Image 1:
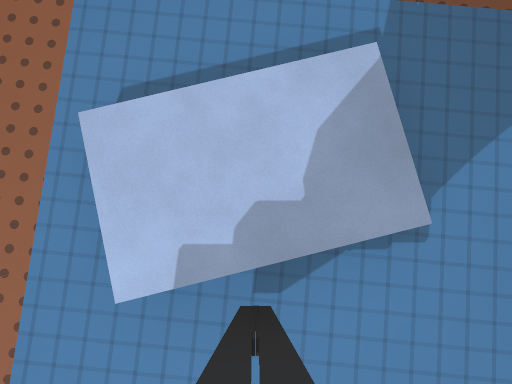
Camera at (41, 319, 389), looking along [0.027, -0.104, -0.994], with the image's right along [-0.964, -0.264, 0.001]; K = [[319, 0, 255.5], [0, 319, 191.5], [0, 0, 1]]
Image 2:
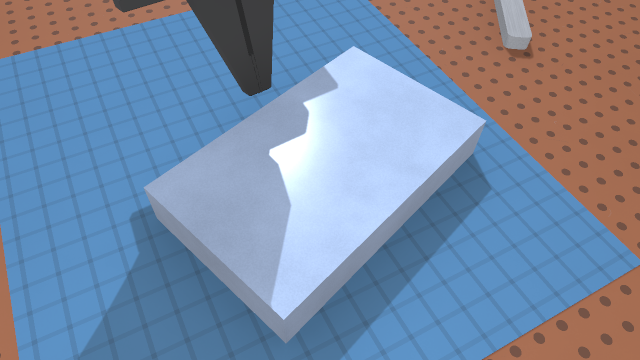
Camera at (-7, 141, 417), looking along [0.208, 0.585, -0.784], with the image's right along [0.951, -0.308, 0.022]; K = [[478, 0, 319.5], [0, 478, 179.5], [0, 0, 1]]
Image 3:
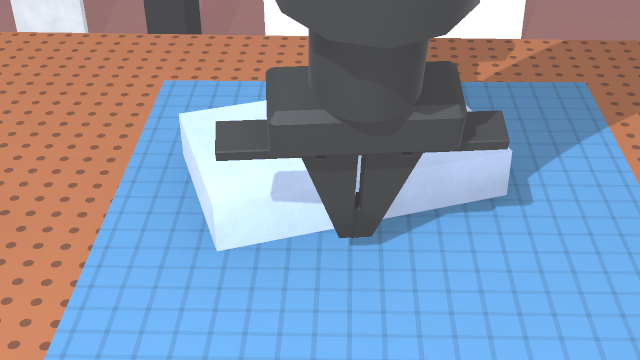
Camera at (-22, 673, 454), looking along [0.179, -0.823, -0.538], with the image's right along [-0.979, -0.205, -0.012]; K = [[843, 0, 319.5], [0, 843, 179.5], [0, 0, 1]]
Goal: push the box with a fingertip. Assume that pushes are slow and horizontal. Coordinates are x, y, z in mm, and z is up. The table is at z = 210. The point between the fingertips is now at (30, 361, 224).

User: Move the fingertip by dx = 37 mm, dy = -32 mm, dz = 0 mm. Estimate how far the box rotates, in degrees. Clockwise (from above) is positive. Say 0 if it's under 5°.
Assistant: 16

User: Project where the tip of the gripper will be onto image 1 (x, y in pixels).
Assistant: (201, 231)

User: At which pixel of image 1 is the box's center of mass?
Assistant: (252, 171)

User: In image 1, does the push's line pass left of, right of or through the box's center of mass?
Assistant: Left of it

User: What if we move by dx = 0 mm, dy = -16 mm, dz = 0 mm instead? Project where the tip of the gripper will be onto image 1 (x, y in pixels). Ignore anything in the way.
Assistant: (263, 281)
